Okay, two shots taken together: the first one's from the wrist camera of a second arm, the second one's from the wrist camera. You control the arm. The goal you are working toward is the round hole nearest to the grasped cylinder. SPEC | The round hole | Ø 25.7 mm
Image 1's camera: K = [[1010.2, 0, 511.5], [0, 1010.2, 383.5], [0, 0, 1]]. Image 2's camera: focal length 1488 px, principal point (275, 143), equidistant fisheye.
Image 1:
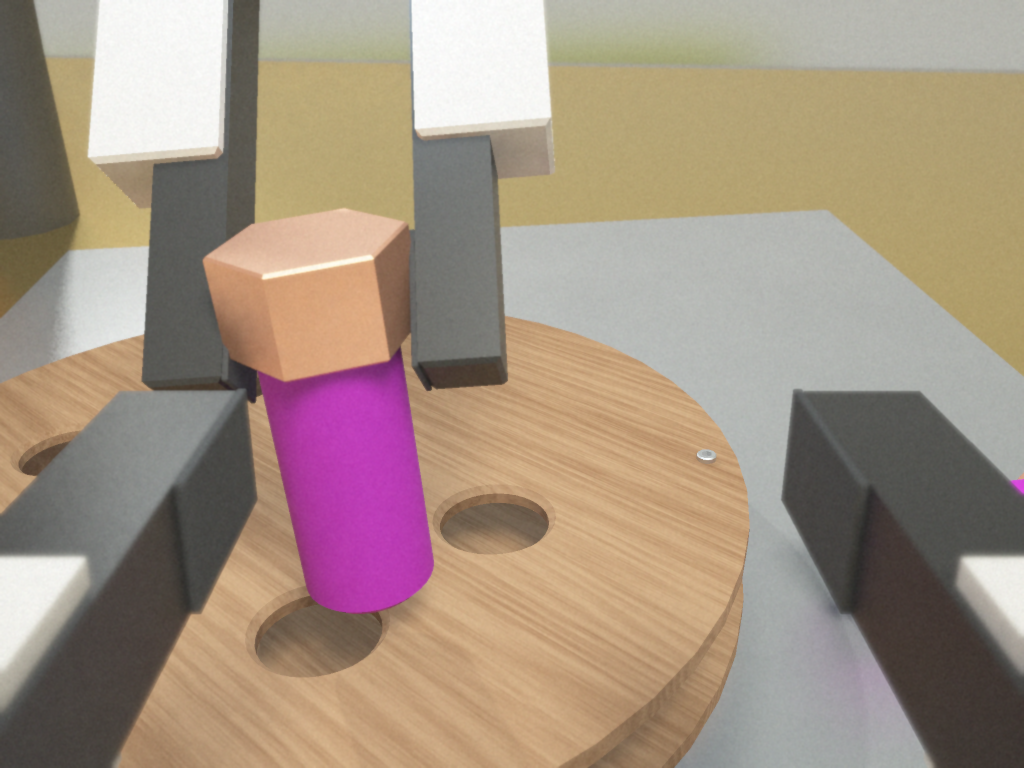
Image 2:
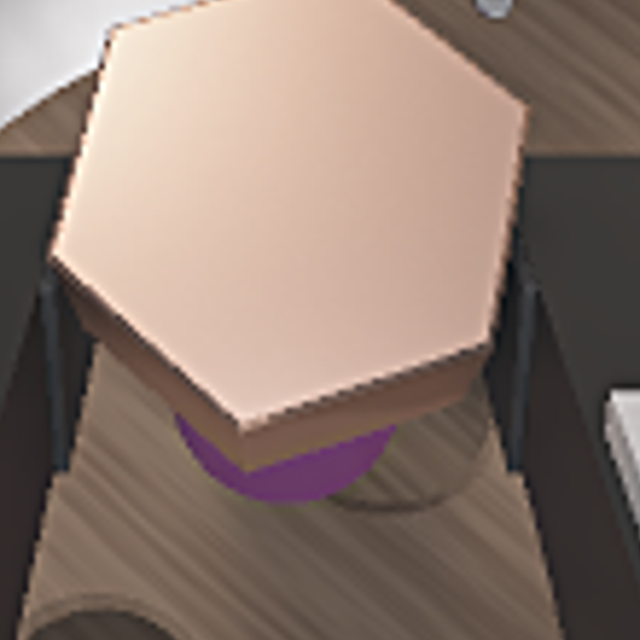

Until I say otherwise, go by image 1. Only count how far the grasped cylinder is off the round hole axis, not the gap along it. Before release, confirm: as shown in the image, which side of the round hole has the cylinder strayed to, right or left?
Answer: Right
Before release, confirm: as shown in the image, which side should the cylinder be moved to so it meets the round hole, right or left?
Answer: Left
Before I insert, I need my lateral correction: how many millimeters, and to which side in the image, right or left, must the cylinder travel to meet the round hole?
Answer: 12 mm, left
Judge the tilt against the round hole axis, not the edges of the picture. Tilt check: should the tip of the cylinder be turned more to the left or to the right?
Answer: left
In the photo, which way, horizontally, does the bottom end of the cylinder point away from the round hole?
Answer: Right
